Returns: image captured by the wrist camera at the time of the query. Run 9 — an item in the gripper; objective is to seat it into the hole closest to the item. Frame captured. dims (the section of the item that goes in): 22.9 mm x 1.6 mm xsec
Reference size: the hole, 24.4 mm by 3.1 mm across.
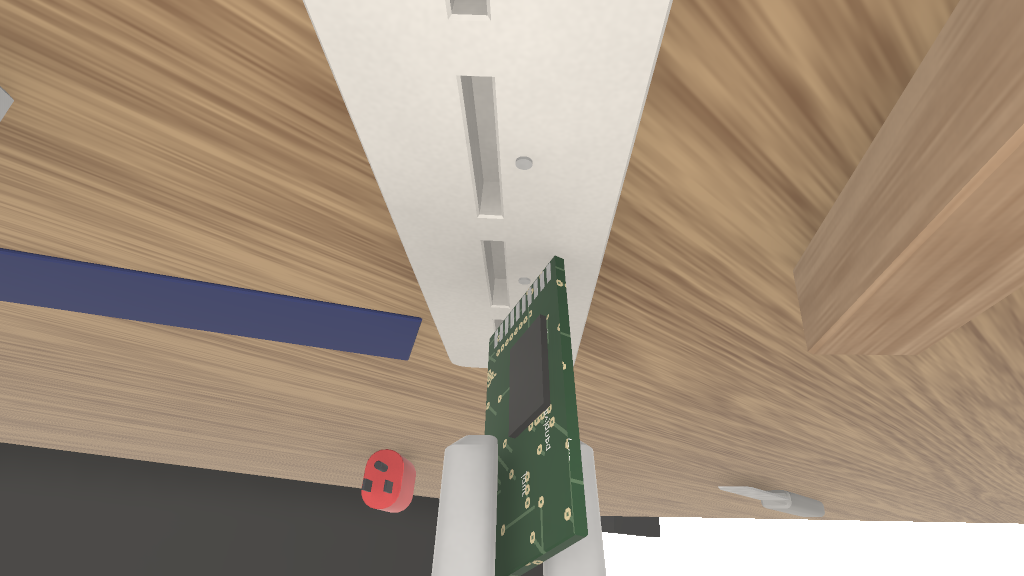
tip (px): (523, 301)
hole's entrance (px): (497, 278)
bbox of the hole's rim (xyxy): [482, 241, 508, 307]
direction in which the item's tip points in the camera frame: [0.00, -0.70, 0.71]
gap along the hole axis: 3.9 mm
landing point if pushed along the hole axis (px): (525, 280)
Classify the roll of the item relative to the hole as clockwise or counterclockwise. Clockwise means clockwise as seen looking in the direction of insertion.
clockwise
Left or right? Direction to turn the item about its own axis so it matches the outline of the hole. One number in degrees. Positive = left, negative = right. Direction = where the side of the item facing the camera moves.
28
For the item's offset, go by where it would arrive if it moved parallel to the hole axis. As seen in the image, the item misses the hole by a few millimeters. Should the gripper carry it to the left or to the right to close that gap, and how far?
To the left, 4.8 mm
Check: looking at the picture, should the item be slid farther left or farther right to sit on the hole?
Farther left
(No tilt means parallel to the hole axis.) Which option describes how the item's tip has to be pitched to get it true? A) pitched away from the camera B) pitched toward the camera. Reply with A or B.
B
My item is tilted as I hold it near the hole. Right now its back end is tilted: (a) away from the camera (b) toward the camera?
b
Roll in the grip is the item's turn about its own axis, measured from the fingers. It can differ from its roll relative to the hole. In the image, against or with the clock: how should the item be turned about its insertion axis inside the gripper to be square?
against the clock
